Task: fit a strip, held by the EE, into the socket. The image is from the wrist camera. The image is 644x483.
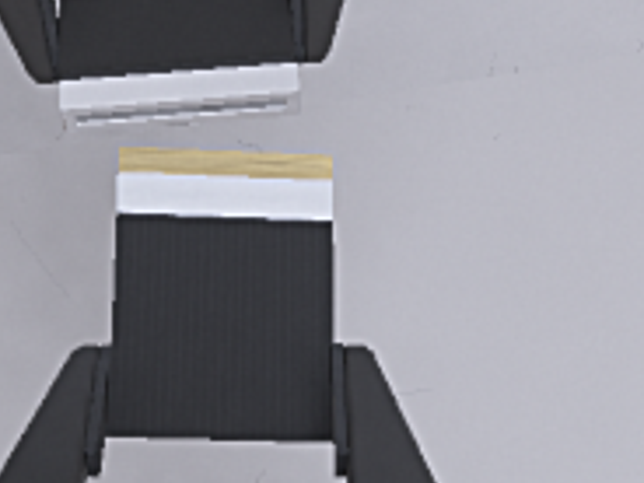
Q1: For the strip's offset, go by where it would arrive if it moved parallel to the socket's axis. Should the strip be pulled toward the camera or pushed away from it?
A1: pushed
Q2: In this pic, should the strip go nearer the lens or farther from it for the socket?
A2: Farther
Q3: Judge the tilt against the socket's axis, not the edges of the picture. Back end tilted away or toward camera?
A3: away
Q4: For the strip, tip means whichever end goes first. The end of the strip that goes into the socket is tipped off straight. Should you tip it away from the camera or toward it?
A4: away
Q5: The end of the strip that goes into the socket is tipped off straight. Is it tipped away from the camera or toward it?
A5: toward
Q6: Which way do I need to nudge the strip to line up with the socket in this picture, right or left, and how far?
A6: Left, 6.1 mm
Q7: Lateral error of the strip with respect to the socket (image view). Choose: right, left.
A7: Right
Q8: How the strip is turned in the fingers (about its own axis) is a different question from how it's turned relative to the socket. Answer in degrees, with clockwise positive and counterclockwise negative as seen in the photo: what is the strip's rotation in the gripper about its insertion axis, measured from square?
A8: +6°
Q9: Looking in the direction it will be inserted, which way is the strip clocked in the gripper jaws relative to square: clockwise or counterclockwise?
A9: Clockwise
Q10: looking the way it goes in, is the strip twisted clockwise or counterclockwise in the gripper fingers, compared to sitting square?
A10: clockwise
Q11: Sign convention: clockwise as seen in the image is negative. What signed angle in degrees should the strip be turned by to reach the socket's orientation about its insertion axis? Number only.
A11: 6
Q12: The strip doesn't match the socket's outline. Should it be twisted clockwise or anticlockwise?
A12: anticlockwise
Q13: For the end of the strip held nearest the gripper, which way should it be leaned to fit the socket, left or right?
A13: right
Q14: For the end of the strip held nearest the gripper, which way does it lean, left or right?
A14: left
